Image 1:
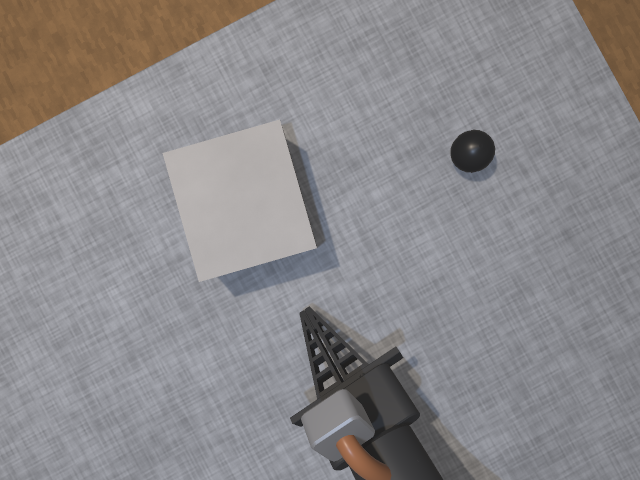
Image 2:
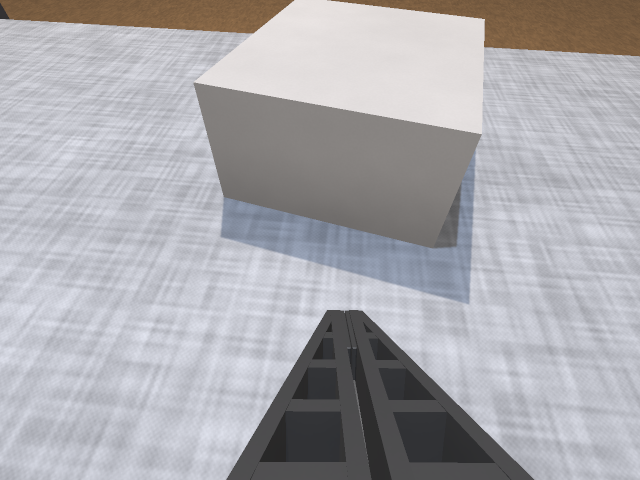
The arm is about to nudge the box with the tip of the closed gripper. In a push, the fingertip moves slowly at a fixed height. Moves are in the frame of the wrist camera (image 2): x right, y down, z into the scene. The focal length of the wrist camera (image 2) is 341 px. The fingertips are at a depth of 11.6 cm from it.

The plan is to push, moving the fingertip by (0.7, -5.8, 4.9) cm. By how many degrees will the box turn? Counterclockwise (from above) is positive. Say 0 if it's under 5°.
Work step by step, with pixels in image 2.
The push goes from (344, 323) to (352, 179).
In image 2, it goes mostly up.
The center of mass is at (356, 106). Projected to the push's height, it's at (354, 130).
The push's line passes through the center of mass.
Pushing up, through the center of mass, slides it with almost no turn.
Answer: 0
